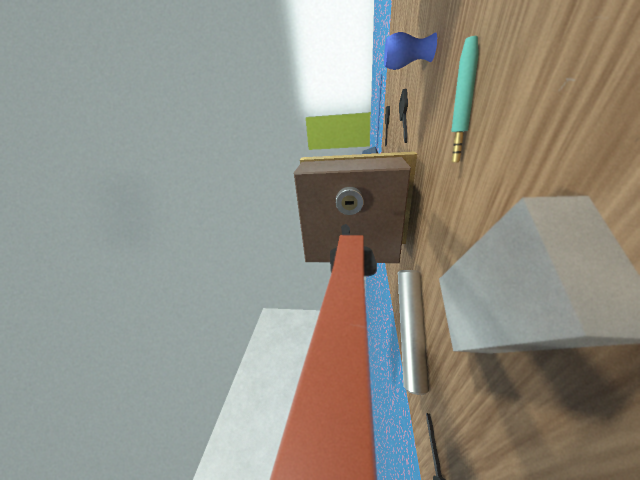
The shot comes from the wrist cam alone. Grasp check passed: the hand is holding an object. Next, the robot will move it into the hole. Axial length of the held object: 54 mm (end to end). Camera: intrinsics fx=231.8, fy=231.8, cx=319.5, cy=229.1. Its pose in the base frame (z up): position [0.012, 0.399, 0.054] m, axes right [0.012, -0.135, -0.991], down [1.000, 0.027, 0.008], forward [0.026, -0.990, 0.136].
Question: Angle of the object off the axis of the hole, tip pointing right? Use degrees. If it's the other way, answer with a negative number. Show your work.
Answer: Tip at (345, 225)
10 mm back along its center line: (346, 232)
If it were straight, that would be at (345, 232)
The difference has a component of 1.6 px right
At about 1.53 px/mm, that's 1.6 / 1.53 = 1.0 mm
Its tail end leans asin(1.0 / 10) = 6° that way, so its tip points left
Answer: -6
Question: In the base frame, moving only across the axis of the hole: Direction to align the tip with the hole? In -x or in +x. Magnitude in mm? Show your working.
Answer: Move right ≈ 2.6 mm, along [0.04, -0.02, -1.00]
Move away from the camera ≈ -8.5 mm, along [0.88, -0.47, 0.04]
x: 2.6 × 0.04 + -8.5 × 0.88 = -7.4 mm
Answer: -x, 7.4 mm
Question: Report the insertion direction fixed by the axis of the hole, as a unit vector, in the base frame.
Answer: [-0.47, -0.88, 0.00]
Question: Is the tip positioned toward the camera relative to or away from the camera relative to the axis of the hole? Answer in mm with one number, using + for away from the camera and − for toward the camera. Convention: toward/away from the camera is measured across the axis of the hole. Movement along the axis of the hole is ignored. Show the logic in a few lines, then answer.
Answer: Tip at (345, 225), hole at (349, 202)
Gap along the axis ≈ 20.2 mm
Pushed straight in, it lands at (345, 213)
Its miss has a component of 10.2 px away from the camera
Scale that way ≈ 1.21 px/mm
Offset = 10.2 / 1.21 = 8.4 mm
Answer: 8.4
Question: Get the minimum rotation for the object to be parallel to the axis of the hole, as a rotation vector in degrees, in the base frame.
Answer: [5, -3, -2]
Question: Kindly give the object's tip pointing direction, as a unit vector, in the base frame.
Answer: [-0.43, -0.90, 0.11]
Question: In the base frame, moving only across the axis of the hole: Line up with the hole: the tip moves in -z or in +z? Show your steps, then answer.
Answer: Move right ≈ 2.6 mm, along [0.04, -0.02, -1.00]
Move away from the camera ≈ -8.5 mm, along [0.88, -0.47, 0.04]
z: 2.6 × -1.0 + -8.5 × 0.04 = -2.9 mm
Answer: -z
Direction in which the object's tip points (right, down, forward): [0.01, -0.45, 0.89]
